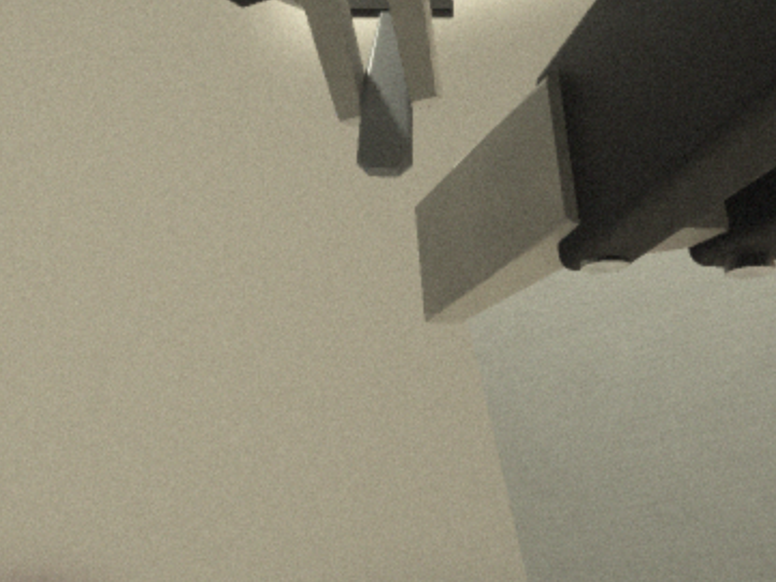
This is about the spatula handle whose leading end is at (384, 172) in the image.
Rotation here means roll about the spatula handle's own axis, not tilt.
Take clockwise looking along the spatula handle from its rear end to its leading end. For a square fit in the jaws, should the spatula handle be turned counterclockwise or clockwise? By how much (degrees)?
clockwise, 18°
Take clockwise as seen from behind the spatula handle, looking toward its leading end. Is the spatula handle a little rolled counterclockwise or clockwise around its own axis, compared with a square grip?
counterclockwise
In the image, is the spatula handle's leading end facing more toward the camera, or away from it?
toward
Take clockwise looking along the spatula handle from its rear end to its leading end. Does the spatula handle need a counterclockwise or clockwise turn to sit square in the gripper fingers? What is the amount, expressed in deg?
clockwise, 18°
